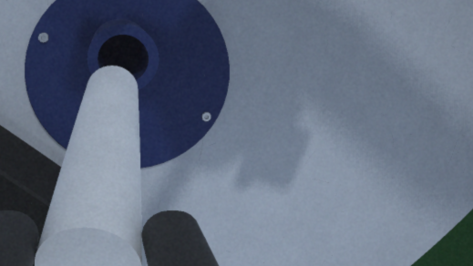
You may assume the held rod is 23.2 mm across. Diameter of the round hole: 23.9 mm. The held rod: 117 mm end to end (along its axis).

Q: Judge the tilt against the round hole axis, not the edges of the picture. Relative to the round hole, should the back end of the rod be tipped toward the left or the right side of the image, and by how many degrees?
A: Toward the right side, 3 degrees
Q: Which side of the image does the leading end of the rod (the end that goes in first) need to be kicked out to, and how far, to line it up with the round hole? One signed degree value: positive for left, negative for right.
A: 3°
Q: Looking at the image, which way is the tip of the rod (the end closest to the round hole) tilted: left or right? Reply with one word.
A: right
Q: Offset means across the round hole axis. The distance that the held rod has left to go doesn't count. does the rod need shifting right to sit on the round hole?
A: yes
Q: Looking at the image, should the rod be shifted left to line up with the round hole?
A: No
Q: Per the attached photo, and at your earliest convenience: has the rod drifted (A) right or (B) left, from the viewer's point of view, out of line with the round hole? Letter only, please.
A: B
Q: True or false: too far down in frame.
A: True
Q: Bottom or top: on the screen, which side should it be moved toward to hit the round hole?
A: top
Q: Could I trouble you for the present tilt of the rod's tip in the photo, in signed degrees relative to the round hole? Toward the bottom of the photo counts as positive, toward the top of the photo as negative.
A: -6°
